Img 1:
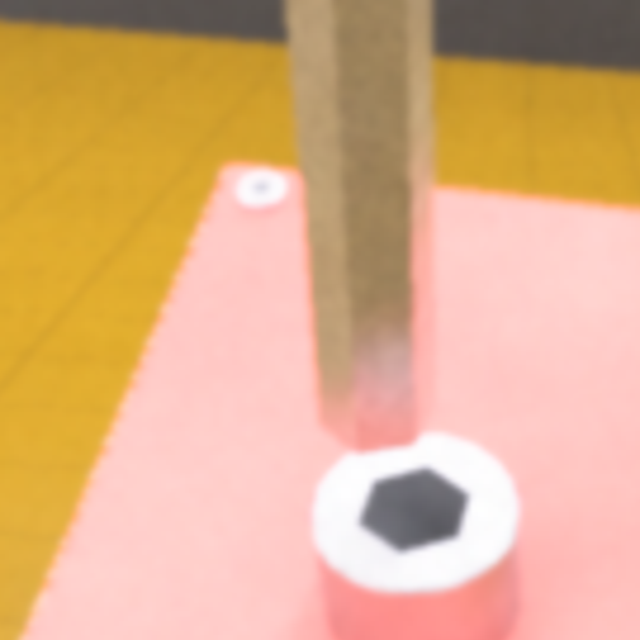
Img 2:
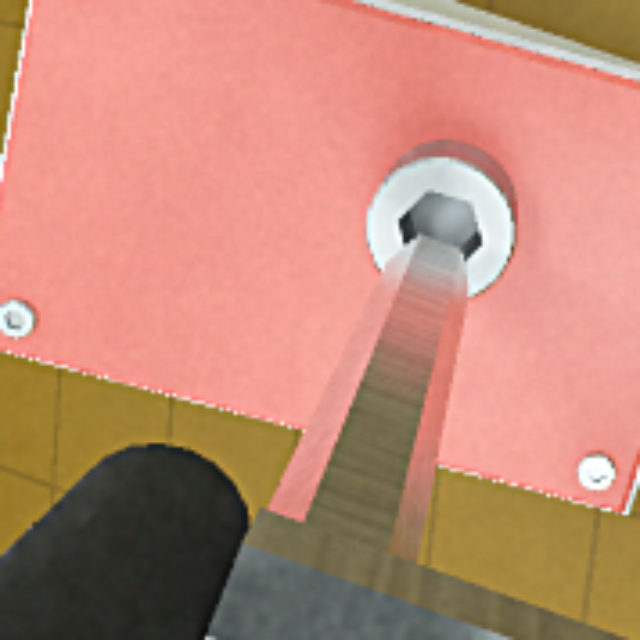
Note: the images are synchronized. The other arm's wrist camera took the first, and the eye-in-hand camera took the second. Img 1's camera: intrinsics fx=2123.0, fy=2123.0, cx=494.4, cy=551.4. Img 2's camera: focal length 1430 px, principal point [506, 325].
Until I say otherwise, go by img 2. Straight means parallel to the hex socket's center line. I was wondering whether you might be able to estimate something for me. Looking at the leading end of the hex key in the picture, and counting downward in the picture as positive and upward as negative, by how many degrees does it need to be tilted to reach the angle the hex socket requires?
-2.4°
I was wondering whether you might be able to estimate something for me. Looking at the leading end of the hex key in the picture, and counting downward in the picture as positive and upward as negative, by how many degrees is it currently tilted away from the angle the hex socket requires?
+2.4°
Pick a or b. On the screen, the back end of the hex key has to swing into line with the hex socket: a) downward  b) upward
a
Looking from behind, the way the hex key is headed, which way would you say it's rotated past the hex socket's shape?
Clockwise.
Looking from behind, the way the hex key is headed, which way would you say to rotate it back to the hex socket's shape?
Counterclockwise.
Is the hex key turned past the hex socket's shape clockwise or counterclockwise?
clockwise
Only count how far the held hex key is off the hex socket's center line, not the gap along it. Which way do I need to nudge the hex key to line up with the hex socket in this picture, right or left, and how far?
Right, 0.6 mm
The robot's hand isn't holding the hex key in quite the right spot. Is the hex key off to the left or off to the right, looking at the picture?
It's off to the left.
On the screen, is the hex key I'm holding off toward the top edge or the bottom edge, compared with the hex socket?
bottom
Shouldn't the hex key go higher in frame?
Yes
